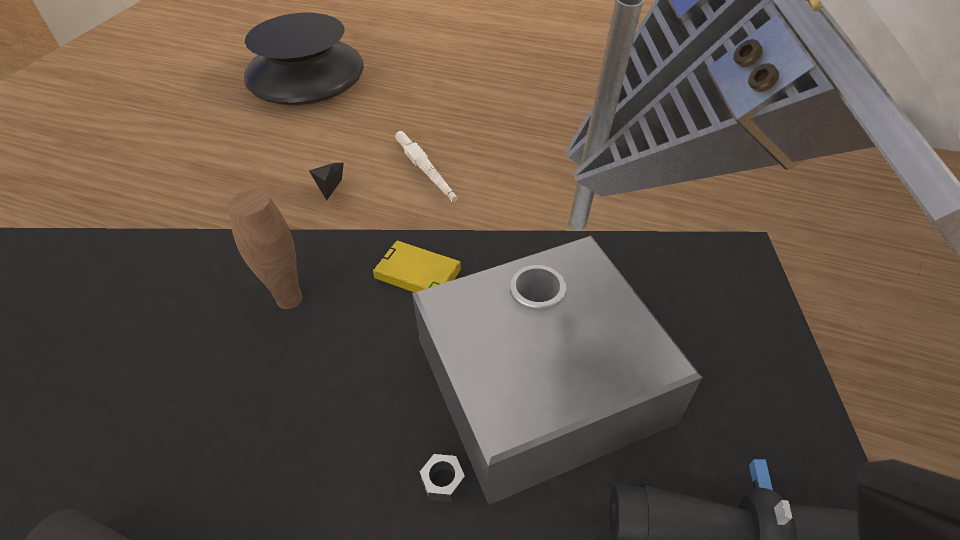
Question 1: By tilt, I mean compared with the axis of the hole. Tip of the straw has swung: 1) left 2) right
1
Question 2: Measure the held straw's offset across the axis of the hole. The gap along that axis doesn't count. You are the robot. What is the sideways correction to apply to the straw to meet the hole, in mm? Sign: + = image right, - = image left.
-11 mm
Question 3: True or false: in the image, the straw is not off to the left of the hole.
True
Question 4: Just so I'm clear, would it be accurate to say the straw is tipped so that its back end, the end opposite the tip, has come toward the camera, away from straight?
Yes
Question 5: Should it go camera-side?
Yes.
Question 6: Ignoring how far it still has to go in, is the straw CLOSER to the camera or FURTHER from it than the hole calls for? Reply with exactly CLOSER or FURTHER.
FURTHER
